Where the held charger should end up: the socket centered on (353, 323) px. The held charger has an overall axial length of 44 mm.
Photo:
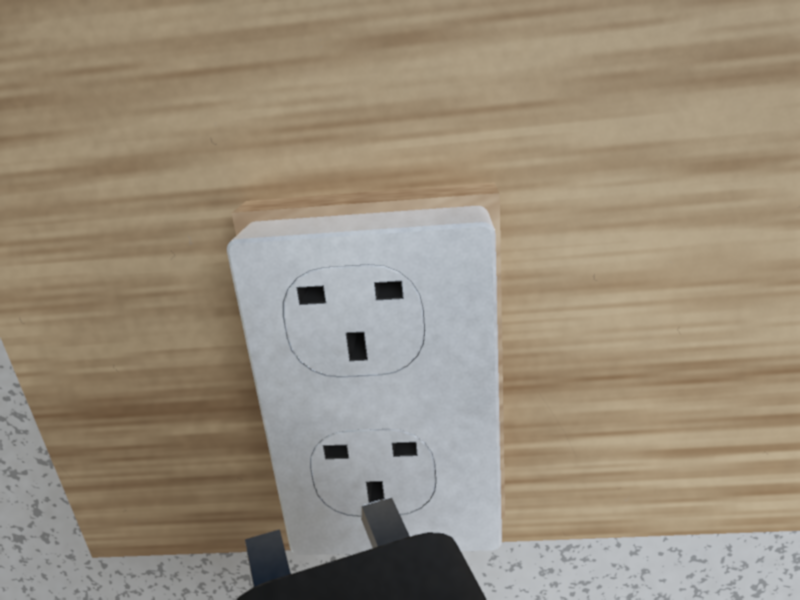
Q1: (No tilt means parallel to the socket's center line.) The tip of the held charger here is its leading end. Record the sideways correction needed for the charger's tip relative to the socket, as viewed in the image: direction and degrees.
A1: Right, 26°
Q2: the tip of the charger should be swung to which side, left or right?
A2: right
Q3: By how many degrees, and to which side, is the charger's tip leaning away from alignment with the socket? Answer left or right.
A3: 26 degrees, left
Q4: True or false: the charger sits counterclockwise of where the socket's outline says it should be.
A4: False.
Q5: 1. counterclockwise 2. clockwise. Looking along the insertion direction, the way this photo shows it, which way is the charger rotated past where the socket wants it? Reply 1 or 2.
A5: 2
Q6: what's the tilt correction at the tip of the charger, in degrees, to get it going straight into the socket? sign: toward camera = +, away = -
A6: -3°
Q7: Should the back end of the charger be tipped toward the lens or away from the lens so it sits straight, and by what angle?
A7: Toward the lens, 3°
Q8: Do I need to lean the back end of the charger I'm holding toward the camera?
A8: Yes.
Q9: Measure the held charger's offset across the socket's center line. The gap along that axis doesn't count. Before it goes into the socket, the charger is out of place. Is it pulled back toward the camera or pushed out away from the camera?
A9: Pushed out
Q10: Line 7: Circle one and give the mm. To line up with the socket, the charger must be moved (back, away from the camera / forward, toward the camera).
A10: Forward, toward the camera, 19.4 mm
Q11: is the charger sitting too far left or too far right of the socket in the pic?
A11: too far right
